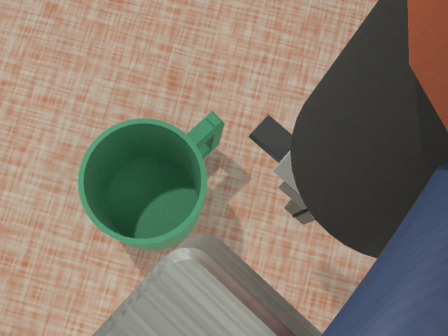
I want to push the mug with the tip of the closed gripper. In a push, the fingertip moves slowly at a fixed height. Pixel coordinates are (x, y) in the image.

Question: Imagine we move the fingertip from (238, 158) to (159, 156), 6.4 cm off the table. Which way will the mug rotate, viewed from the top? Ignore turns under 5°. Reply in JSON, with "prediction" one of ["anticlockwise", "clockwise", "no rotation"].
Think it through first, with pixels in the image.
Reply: In the image, it goes mostly left.
The center of mass is at (154, 188). Projected to the push's height, it's at (152, 180).
The push's line passes above the center of mass.
Pushing left, above the center of mass, turns it counterclockwise.
Answer: {"prediction": "anticlockwise"}
